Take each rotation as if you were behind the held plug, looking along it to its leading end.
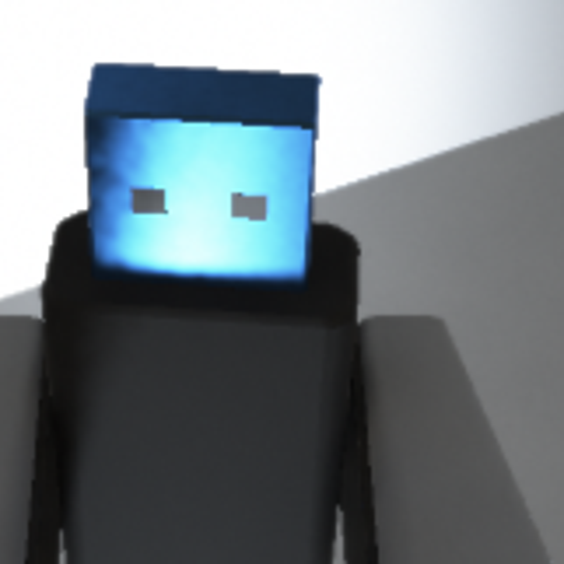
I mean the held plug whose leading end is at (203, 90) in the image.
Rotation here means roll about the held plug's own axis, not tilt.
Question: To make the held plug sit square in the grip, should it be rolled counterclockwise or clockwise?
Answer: clockwise
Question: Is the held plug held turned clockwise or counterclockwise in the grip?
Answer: counterclockwise
